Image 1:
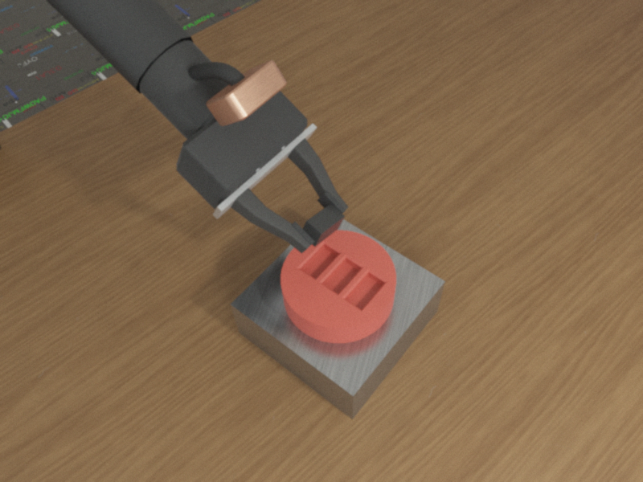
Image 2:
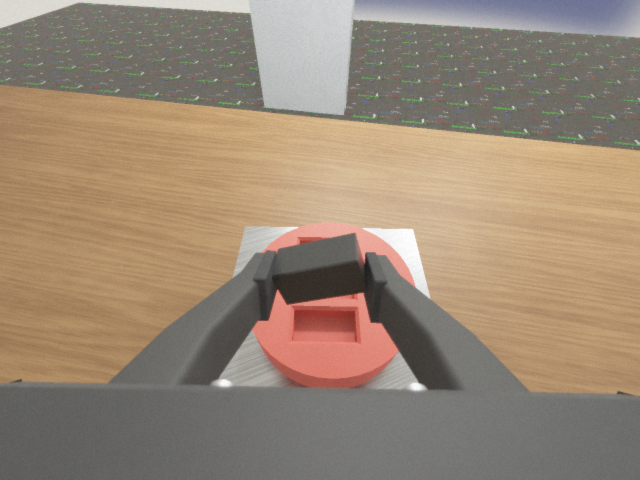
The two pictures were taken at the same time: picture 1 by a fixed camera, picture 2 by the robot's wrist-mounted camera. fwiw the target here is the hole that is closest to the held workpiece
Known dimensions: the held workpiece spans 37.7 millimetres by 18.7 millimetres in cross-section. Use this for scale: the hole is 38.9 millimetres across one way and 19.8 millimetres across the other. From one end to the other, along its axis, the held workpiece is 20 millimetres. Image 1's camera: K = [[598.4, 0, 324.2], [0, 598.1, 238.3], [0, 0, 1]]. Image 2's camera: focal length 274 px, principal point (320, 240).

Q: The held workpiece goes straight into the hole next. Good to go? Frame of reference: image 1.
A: Not yet. Tilt the held workpiece's top 21° to the left and 5° toward the viewer, pivoting on its lower end. Move the held workpiece 1 mm to the left and 1 mm away from the viewer. Then slide it straight in.
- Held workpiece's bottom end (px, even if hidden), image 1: (319, 232)
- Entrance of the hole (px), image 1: (319, 259)
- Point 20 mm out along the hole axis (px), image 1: (319, 248)
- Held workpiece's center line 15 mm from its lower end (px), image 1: (324, 221)
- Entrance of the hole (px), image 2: (324, 324)
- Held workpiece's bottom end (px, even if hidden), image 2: (326, 284)
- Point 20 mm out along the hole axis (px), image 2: (325, 310)
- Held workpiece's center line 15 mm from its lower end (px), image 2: (317, 261)
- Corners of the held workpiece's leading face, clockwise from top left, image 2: (293, 277), (363, 264), (366, 292), (288, 304)
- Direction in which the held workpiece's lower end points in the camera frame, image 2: [0.29, 0.75, 0.59]
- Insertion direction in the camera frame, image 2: [-0.01, 0.62, 0.78]
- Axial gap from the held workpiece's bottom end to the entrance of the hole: 48 mm
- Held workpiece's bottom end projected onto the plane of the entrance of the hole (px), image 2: (324, 322)
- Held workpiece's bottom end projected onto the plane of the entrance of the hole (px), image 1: (320, 260)
